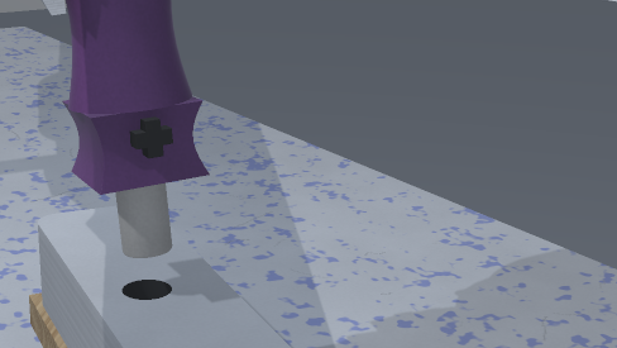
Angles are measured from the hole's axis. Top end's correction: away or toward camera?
toward

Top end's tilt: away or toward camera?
away

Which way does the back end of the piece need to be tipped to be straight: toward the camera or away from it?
The back end needs to be tipped toward the camera.

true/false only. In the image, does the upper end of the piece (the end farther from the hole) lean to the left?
true

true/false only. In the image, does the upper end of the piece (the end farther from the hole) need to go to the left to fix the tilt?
false

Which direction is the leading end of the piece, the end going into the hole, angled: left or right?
right

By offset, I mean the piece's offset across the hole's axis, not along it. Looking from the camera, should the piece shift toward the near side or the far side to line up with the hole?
Far side

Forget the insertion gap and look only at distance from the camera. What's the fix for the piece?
Move it away from the camera.

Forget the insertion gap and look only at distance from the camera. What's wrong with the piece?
Too close to the camera.
